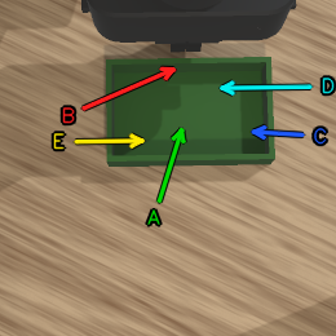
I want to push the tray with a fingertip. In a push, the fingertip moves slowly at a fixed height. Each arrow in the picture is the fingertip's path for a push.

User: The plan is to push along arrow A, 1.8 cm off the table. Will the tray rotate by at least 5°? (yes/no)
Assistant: no
